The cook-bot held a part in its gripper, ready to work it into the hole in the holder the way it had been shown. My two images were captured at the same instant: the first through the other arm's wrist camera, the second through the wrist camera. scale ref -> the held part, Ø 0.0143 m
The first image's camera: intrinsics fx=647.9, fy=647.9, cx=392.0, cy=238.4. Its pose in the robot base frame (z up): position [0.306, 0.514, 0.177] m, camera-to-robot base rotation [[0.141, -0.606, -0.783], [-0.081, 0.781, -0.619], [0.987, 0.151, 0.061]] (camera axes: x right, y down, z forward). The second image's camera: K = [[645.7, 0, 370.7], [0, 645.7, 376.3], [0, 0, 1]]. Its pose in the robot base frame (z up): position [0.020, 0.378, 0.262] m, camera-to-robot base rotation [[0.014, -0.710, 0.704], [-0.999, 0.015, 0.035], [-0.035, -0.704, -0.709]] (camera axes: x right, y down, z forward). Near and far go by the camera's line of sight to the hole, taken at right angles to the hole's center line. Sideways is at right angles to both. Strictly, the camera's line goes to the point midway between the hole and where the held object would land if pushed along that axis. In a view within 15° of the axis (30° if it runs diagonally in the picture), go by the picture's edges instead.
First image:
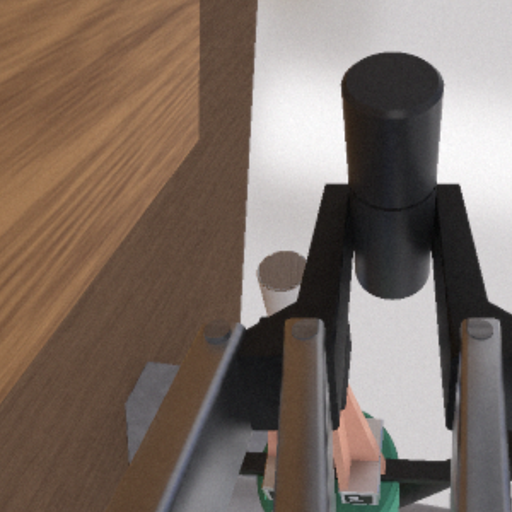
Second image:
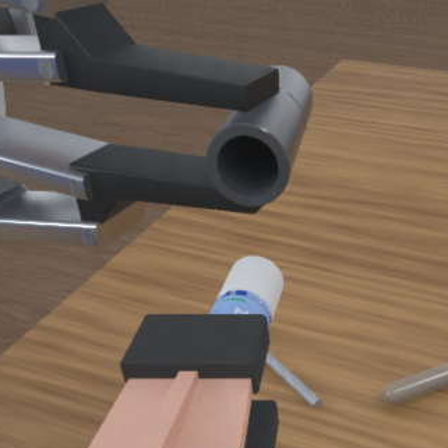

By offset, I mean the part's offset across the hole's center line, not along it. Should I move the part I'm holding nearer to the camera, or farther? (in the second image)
I should move it nearer.

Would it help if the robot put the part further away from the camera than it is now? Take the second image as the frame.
No

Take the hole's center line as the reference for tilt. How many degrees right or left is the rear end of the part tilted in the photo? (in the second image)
2° left.
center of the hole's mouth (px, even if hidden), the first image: (392, 269)
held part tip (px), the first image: (283, 269)
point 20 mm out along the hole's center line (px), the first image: (392, 309)
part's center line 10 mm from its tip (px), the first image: (287, 291)
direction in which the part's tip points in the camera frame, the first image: [0.00, -0.65, -0.76]
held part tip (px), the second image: (257, 279)
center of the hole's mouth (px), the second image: (247, 166)
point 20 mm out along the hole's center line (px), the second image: (231, 198)
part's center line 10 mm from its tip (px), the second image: (249, 298)
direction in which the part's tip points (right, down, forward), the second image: [0.06, -0.60, 0.80]
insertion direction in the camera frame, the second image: [0.02, -0.60, 0.80]
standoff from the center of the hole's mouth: 1.3 mm
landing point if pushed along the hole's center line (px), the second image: (257, 277)
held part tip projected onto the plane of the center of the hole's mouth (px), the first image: (282, 267)

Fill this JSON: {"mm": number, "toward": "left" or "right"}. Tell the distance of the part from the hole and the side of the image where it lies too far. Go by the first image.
{"mm": 29.3, "toward": "left"}

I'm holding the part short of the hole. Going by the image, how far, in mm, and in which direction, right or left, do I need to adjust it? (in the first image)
29.3 mm, right
